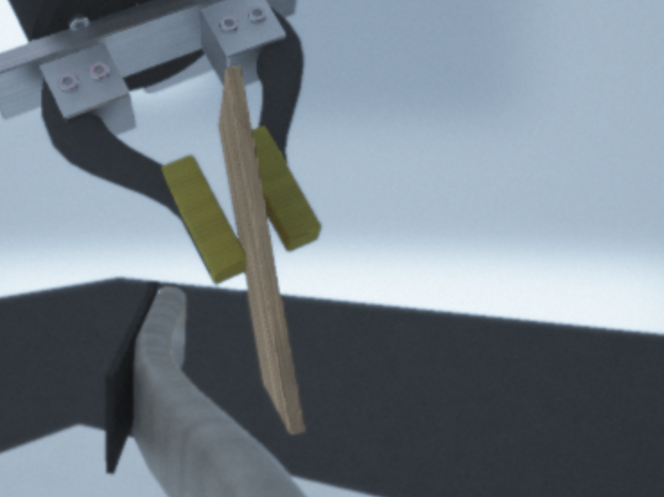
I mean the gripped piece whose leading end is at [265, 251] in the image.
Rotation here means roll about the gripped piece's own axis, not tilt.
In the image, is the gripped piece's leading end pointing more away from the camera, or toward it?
toward
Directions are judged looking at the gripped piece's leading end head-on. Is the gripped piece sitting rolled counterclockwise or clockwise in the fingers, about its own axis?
clockwise
